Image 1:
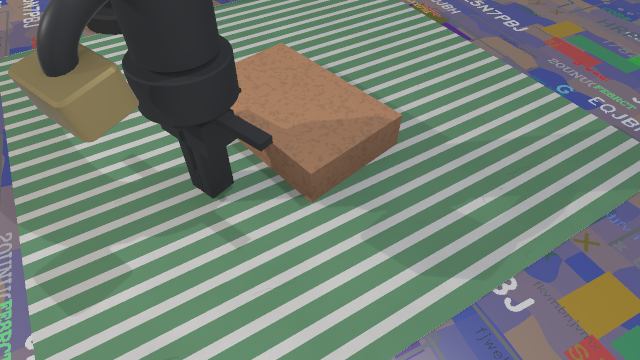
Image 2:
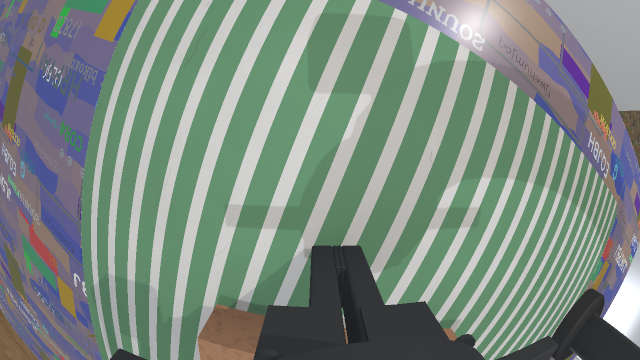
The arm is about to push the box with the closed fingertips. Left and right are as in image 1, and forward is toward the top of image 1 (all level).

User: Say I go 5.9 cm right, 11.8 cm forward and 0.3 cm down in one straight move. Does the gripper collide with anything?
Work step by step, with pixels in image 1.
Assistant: Path of the gripper's tip: (213, 183) to (301, 91)
Height above the table: 0.4 cm to 0.2 cm
After 3.4 cm, a finger hits the box at (259, 153).
Answer: Yes.
